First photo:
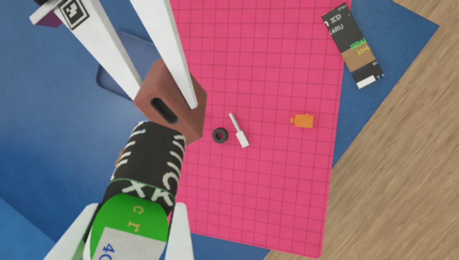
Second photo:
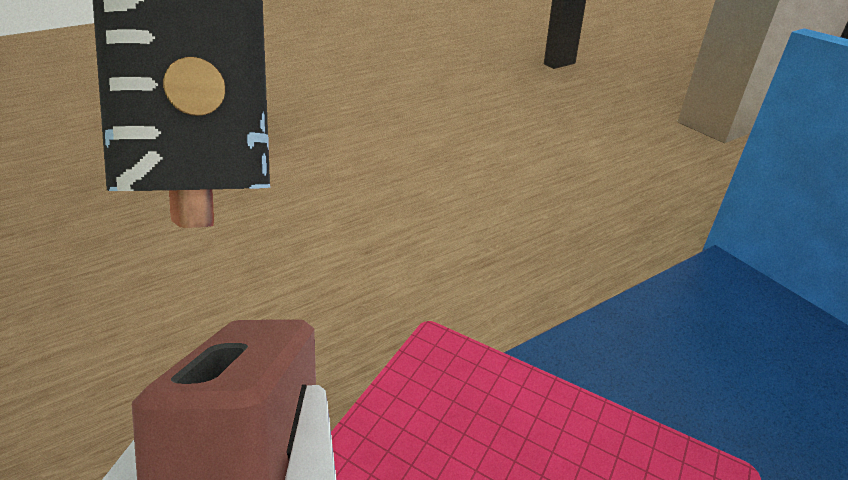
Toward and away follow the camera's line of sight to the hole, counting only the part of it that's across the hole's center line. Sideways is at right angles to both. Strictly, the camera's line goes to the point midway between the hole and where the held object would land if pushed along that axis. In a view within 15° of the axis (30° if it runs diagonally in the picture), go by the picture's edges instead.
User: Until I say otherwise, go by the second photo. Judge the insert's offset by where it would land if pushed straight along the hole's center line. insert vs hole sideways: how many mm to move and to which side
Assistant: 2.3 mm, right
